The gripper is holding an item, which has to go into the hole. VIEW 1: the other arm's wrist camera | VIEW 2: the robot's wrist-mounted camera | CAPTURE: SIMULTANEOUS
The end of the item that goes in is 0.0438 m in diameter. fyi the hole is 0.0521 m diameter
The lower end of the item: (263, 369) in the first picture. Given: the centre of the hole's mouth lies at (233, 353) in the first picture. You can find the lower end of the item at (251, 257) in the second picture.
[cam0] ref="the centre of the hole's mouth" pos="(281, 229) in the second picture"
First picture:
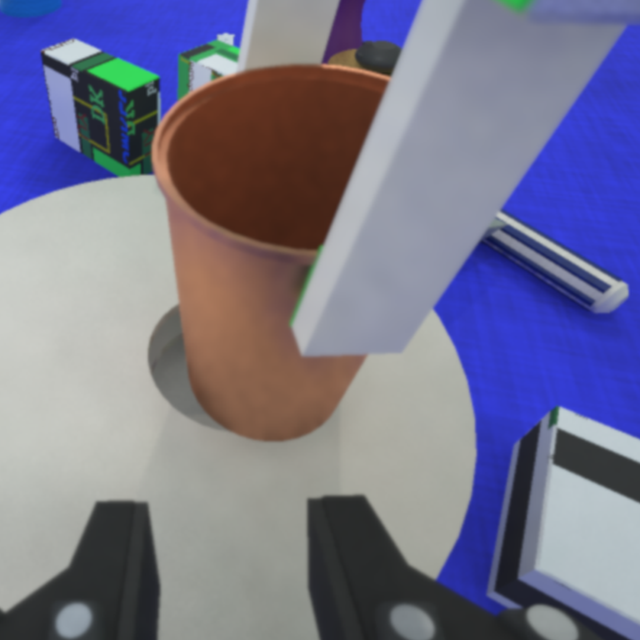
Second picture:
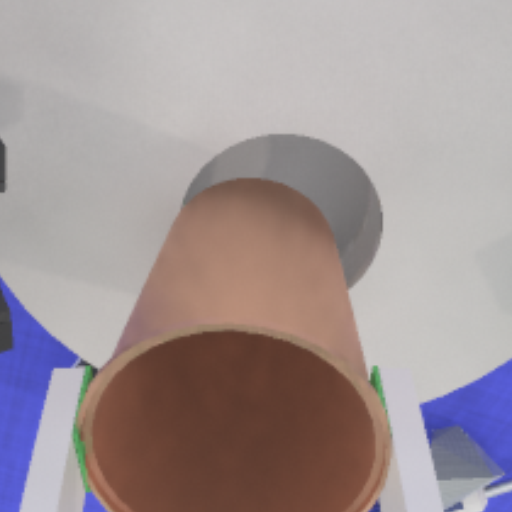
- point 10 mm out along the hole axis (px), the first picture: (236, 333)
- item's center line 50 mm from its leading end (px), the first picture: (286, 250)
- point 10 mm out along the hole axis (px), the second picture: (283, 248)
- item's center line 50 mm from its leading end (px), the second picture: (240, 368)
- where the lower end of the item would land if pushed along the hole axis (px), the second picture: (251, 253)
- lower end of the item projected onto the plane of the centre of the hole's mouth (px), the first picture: (262, 373)

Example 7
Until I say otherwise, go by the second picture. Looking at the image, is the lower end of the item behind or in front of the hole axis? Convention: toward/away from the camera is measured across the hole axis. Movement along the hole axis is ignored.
behind

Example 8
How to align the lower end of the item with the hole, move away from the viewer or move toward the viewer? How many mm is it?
toward, 6.4 mm

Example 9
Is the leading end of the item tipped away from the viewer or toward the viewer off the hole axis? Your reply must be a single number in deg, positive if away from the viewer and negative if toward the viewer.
4

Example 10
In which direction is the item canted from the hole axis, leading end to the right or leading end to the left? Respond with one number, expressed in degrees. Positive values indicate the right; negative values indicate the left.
3

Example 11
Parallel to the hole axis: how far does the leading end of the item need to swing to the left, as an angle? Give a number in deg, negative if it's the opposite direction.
3

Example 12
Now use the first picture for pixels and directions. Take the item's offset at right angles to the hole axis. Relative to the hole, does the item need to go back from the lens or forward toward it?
Back from the lens, 4.5 mm.

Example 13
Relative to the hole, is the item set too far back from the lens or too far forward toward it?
Too far forward toward the lens, 4.5 mm.
